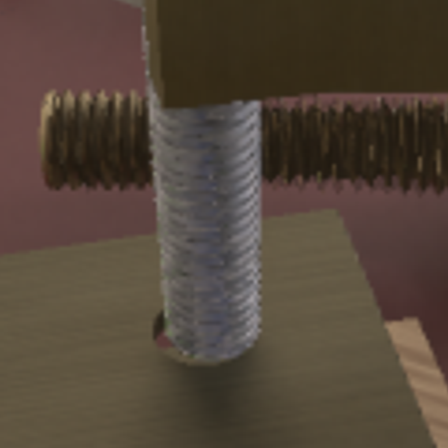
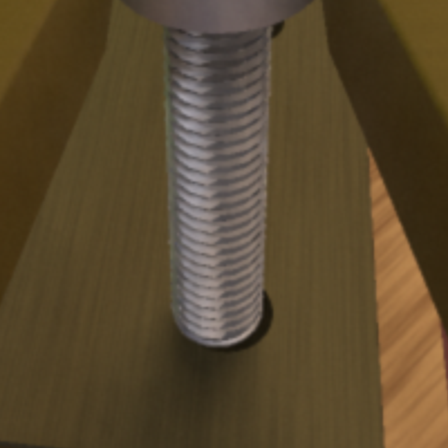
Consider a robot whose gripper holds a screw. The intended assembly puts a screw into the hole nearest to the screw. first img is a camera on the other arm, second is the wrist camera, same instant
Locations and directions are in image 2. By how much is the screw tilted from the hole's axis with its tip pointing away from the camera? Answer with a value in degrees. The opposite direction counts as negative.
-1

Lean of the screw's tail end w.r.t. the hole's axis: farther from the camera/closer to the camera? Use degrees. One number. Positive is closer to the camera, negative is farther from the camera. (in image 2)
-1

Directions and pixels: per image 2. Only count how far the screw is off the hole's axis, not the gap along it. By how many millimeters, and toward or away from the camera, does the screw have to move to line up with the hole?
1.0 mm away from the camera.

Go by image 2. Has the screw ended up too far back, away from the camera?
No

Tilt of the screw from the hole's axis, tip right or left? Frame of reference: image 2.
right

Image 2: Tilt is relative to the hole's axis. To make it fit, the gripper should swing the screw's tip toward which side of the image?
Left

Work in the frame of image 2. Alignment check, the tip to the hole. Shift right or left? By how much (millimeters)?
right, 0.9 mm

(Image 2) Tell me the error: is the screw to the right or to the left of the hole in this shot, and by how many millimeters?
To the left, 0.9 millimeters

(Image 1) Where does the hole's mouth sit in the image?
(204, 328)

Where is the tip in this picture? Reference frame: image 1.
(213, 328)

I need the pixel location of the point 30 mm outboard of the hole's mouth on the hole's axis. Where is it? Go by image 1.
(195, 127)

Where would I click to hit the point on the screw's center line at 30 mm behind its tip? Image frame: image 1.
(205, 142)

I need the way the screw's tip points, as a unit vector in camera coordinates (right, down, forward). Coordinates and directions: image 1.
[0.02, 0.67, 0.74]

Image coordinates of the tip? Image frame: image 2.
(217, 310)

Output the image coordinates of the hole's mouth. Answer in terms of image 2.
(223, 308)

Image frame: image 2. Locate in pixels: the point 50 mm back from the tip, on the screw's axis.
(217, 3)

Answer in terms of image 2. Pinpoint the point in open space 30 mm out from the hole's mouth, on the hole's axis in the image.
(249, 146)

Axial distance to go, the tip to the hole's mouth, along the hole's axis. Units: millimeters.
0.7 mm

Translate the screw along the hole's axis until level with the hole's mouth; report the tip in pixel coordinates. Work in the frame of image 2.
(216, 313)

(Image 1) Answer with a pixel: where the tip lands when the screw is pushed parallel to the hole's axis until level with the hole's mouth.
(213, 332)
